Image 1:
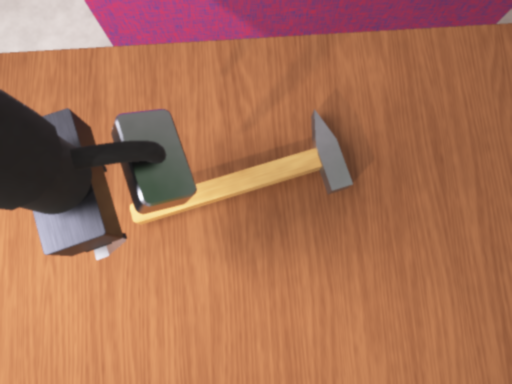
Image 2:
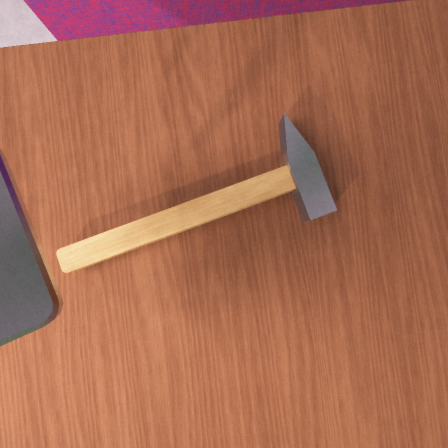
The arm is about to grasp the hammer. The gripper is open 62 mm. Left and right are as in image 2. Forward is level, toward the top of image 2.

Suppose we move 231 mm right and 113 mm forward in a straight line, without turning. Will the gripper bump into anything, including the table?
No
